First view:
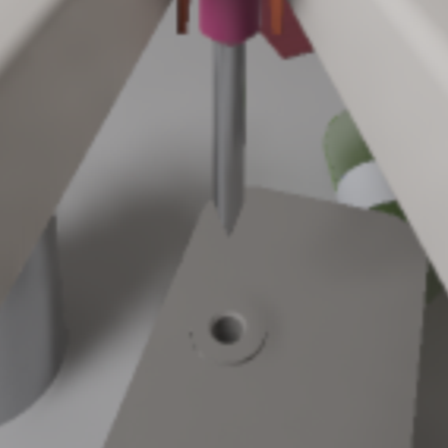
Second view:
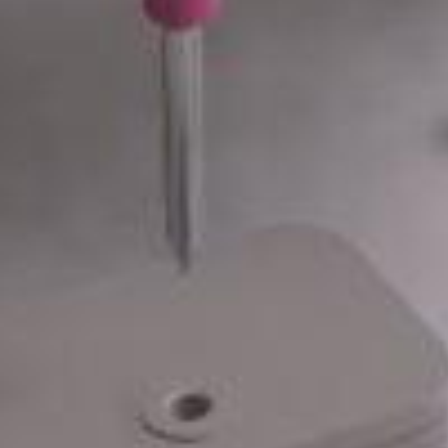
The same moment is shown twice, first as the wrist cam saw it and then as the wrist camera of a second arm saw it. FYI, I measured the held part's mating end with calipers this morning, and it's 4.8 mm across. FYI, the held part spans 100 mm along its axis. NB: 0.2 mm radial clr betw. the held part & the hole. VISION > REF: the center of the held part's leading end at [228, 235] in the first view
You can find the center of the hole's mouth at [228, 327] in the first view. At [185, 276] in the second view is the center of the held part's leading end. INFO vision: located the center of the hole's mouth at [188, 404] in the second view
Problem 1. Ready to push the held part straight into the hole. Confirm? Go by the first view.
Yes. It's lined up and straight, so slide it straight in.
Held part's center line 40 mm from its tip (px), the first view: [229, 20]
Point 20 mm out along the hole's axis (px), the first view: [228, 237]
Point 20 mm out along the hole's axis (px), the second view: [185, 279]
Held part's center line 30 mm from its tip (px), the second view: [181, 74]
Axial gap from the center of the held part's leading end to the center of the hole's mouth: 20.4 mm
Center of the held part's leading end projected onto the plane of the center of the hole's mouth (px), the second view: [188, 404]
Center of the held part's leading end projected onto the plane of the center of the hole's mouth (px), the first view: [228, 327]
